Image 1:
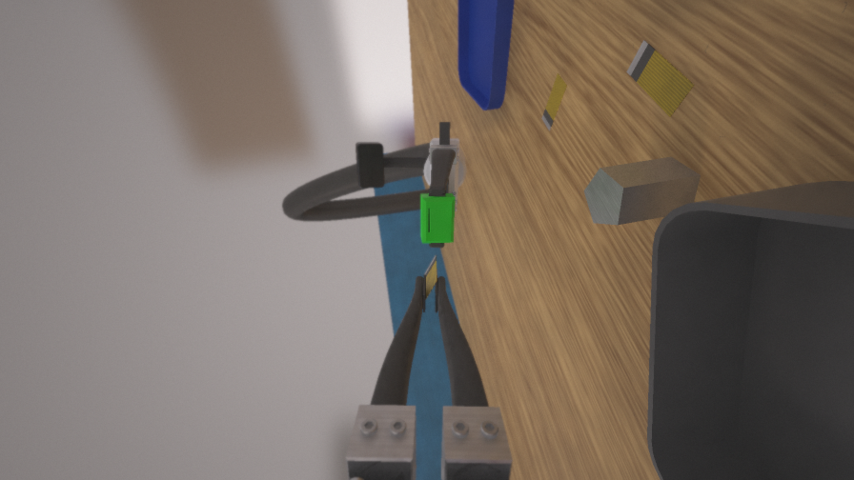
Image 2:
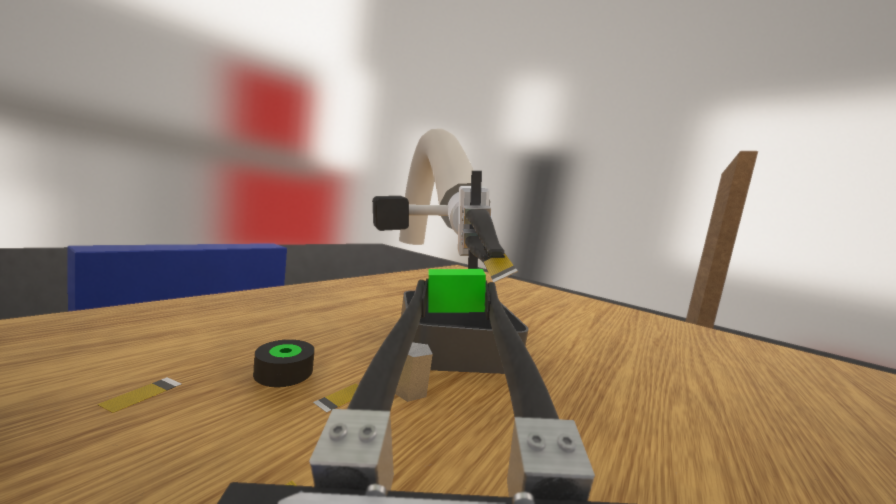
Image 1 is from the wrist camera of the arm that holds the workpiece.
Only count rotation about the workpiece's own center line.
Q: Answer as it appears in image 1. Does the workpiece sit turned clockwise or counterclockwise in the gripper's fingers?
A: clockwise
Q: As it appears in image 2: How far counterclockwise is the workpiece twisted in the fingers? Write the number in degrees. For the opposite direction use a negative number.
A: +28
